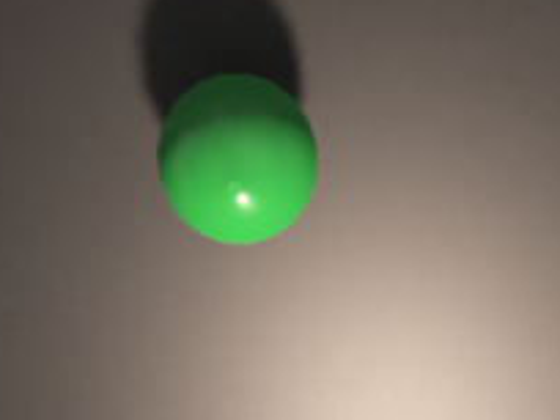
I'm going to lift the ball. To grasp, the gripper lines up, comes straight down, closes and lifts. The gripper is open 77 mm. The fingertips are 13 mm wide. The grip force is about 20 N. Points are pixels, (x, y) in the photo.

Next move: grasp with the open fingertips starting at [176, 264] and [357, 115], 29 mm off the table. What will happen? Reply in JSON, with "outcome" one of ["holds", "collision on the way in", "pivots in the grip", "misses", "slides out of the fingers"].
{"outcome": "holds"}
